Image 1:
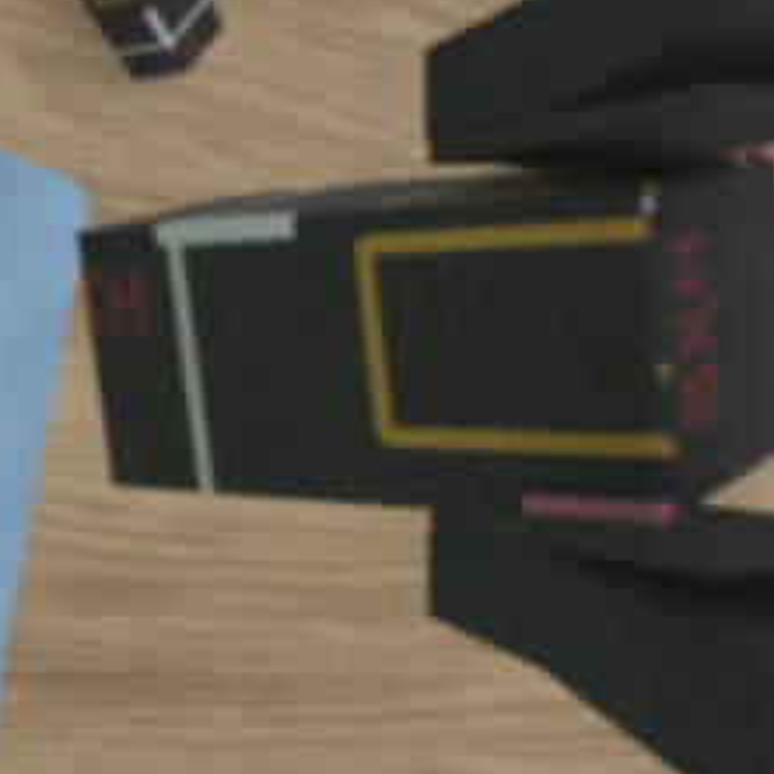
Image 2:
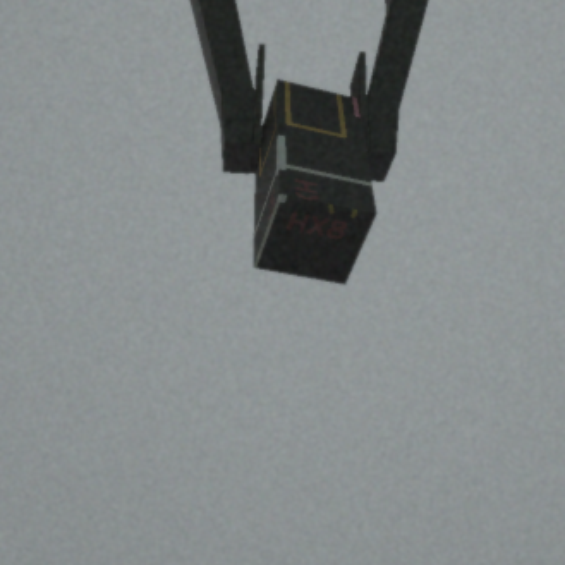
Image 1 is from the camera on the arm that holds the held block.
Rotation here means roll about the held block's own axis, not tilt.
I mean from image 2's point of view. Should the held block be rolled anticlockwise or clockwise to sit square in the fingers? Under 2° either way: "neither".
Anticlockwise
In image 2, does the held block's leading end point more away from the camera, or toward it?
Toward
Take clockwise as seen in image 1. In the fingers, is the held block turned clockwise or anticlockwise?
Anticlockwise
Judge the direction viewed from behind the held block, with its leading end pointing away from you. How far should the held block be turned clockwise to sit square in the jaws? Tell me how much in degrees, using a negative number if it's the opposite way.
10.7
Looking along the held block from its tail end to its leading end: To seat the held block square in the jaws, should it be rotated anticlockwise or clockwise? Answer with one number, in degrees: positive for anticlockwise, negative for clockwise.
-10.7
